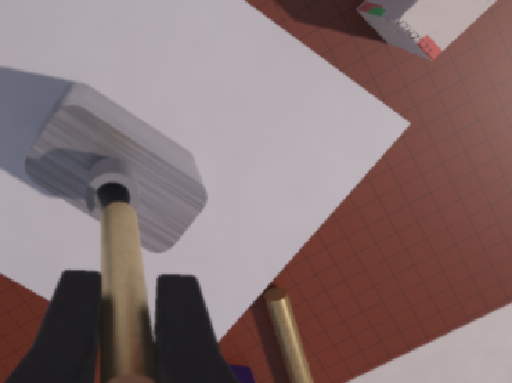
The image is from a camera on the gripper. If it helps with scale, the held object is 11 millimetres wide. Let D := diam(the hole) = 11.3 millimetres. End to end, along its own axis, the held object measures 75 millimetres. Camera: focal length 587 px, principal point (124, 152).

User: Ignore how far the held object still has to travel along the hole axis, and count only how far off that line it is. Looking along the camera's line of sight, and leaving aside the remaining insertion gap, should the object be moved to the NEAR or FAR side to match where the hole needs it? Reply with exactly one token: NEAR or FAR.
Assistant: NEAR
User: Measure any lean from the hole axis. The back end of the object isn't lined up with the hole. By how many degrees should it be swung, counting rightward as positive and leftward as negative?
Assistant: -2°
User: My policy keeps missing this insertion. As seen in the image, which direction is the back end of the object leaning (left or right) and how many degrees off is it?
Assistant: Right, 2 degrees
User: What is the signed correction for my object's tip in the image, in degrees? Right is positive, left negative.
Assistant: 2°
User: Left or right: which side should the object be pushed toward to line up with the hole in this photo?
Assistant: left
